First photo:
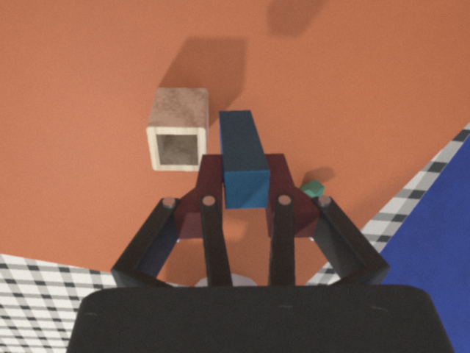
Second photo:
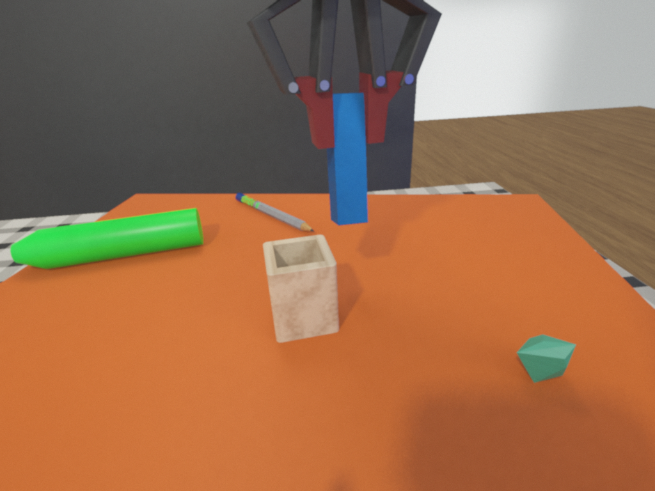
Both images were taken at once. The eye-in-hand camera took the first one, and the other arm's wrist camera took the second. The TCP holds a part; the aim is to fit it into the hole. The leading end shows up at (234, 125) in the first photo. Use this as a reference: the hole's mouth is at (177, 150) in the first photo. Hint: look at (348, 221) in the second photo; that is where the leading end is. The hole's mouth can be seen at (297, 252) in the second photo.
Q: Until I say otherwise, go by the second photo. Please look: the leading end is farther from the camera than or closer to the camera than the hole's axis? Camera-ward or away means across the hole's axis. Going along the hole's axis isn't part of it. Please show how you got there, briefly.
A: The second photo: leading end at (348, 221), hole at (297, 252)
The first photo: leading end at (234, 125), hole at (177, 150)
Let g be the gap along the axis, d the offset away from the second photo's camera, and s the offset to the right in the second photo
s ≈ 29.1 mm
In the second photo it looks 15.3 mm out along the axis: 0.87 g + 0.49 d - 0.04 s = 15.3
In the first photo it looks -18.5 mm out along the axis: 0.65 g - 0.76 d + 0.01 s = -18.5
Solving: g = 3.4 mm, d = 27.6 mm
Answer: Farther
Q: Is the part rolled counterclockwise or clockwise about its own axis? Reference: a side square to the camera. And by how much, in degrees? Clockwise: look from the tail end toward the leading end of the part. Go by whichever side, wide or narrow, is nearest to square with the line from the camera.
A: Counterclockwise, 16°
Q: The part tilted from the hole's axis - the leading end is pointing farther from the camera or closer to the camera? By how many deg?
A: Closer, 14°
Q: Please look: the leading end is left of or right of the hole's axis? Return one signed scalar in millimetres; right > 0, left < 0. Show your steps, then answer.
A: Leading end at (348, 221), hole at (297, 252)
Gap along the axis ≈ 3.4 mm
Pushed straight in, it lands at (348, 226)
Its miss has a component of 52.3 px right
Scale that way ≈ 1.8 px/mm
Offset = 52.3 / 1.8 = 29.1 mm
Answer: 29.1
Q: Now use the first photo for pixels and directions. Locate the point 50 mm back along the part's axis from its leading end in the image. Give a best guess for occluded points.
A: (242, 167)
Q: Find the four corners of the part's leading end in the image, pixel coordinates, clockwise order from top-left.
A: (218, 110), (250, 109), (249, 139), (219, 140)
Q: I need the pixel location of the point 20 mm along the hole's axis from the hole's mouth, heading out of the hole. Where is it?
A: (174, 173)
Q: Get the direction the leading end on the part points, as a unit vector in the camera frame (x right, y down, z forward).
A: [-0.05, -0.51, 0.86]
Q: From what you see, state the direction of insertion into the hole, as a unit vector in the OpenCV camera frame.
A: [-0.01, -0.71, 0.71]
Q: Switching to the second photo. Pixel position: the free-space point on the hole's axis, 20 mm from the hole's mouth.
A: (294, 218)
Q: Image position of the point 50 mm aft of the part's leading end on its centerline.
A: (345, 132)
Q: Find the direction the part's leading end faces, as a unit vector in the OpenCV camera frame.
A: [0.06, 0.97, 0.25]
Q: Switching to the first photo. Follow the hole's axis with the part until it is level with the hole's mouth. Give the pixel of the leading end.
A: (234, 121)
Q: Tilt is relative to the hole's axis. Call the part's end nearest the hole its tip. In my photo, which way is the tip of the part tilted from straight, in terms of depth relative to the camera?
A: Away from the camera
